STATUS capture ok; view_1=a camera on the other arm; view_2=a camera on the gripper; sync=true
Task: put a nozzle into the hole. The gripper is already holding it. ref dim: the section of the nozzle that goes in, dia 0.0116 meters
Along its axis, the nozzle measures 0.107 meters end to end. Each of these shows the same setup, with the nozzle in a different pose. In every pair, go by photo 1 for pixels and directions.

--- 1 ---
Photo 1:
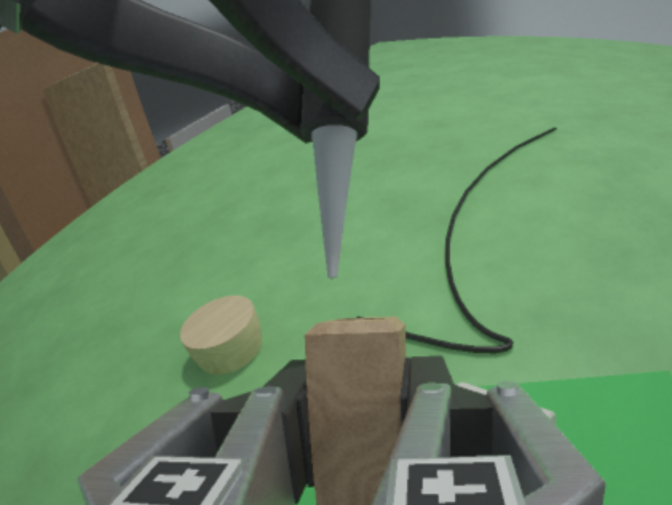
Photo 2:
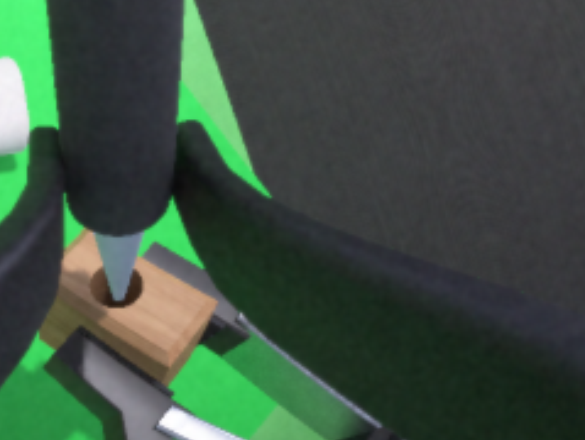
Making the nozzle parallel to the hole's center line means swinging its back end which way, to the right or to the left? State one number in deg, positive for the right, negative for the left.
-1
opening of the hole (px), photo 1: [360, 319]

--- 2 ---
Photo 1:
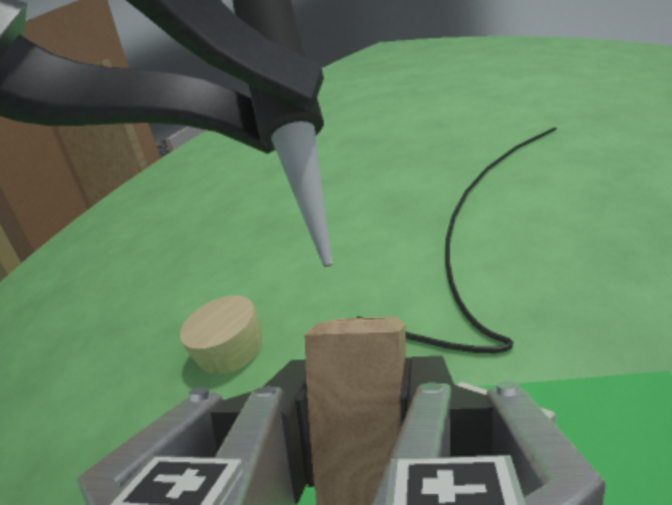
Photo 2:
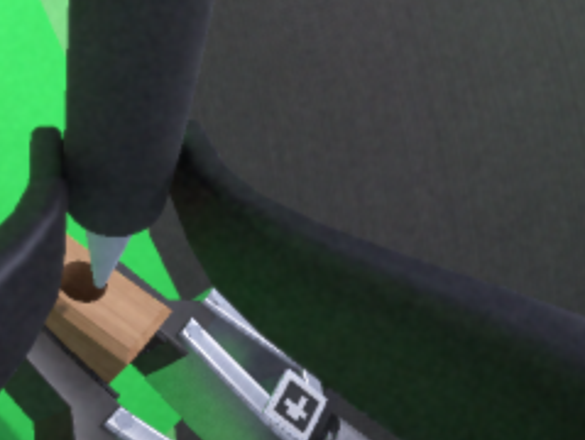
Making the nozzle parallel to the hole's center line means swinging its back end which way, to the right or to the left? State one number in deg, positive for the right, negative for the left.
14
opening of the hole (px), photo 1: [360, 319]

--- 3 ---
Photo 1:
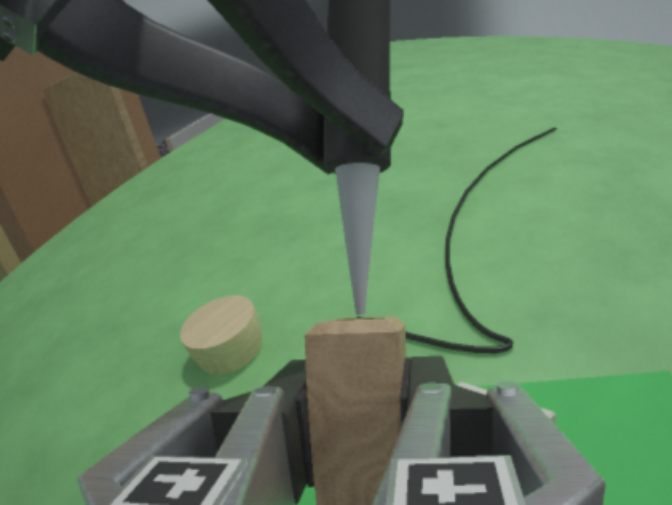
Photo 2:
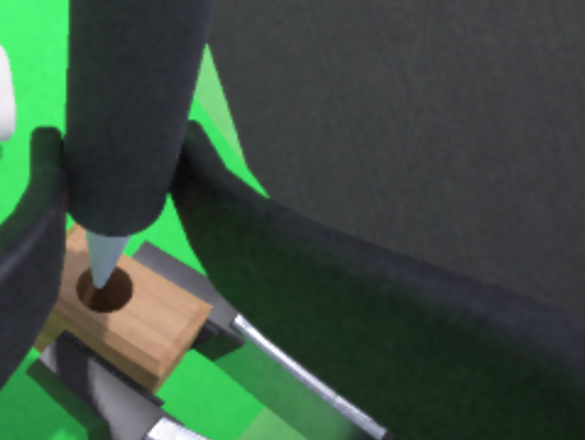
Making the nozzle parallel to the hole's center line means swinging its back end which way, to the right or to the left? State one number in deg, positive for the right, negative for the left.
0
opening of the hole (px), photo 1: [360, 319]

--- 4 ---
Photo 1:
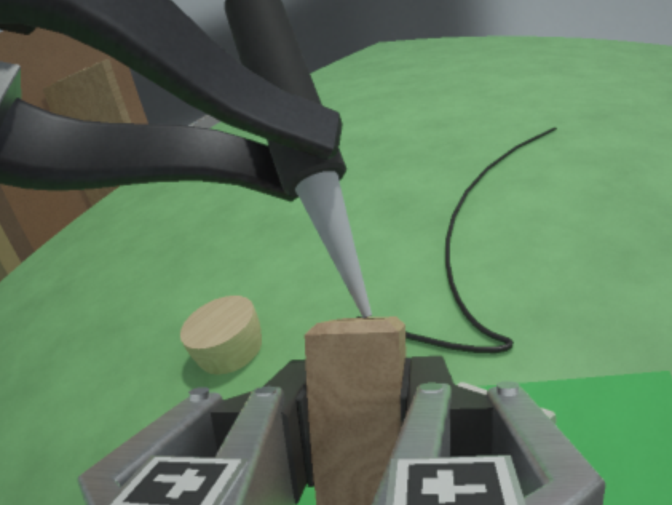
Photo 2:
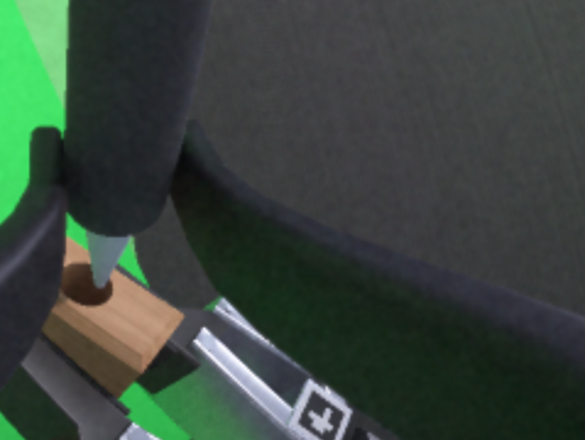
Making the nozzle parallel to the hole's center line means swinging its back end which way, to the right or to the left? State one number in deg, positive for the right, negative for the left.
19
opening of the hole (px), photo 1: [360, 319]
